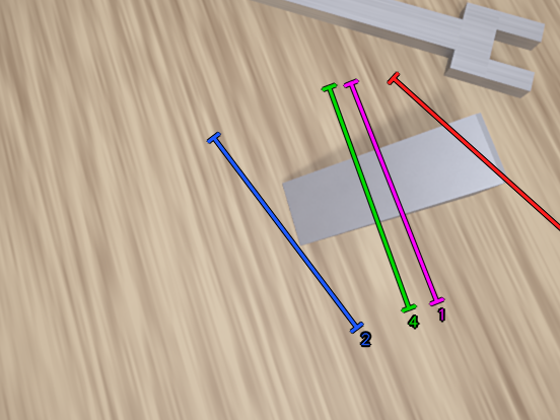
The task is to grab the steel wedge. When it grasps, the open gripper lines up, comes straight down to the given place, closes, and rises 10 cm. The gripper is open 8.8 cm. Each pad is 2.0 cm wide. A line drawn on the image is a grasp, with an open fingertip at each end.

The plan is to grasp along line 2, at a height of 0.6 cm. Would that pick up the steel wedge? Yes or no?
No
